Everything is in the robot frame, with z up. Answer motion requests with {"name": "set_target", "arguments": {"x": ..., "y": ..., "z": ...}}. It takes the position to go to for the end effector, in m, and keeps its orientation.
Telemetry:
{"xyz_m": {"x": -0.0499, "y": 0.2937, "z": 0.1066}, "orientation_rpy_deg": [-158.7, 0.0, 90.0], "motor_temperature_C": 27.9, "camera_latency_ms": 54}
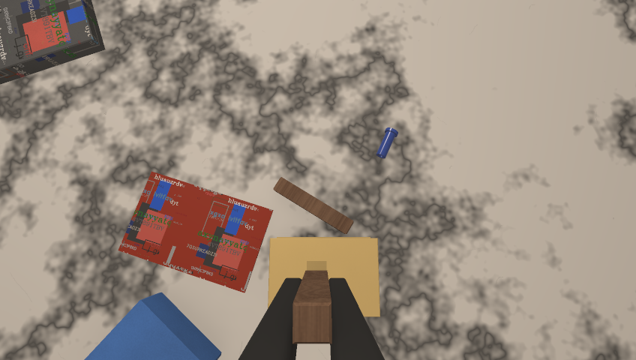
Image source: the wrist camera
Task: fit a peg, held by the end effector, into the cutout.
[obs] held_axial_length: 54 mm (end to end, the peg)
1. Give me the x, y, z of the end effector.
{"x": -0.0499, "y": 0.2937, "z": 0.1066}
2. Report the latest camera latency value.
54 ms
